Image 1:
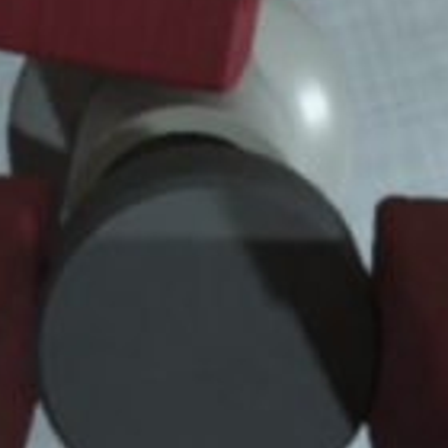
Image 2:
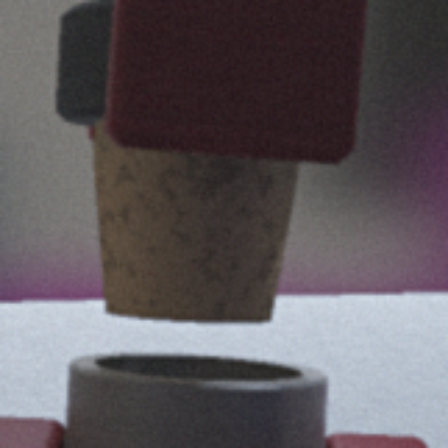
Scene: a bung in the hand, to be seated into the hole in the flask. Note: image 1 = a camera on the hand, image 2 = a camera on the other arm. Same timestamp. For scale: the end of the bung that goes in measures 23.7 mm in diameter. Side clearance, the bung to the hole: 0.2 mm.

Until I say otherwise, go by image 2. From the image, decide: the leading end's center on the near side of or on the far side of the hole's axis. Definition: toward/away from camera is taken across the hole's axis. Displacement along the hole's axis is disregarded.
far side
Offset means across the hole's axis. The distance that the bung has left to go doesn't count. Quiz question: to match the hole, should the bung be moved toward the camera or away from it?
Toward it
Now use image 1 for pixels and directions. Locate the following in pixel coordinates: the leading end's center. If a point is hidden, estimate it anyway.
(198, 234)
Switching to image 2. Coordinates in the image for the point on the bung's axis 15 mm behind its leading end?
(194, 186)
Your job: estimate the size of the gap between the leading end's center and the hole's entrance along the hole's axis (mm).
5.7 mm
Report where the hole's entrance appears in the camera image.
(198, 366)
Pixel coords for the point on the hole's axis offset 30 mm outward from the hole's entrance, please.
(211, 106)
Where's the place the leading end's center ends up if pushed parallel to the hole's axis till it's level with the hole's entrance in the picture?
(185, 365)
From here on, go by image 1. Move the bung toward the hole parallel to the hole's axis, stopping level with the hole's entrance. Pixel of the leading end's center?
(197, 219)
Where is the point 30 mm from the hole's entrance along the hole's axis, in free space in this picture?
(191, 323)
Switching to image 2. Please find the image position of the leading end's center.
(188, 316)
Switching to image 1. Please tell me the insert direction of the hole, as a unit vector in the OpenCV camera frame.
[-0.02, -0.10, 0.99]
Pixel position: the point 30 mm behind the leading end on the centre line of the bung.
(206, 333)
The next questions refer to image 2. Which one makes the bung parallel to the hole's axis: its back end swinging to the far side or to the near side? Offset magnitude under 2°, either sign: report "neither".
neither
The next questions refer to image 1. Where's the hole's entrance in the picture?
(185, 229)
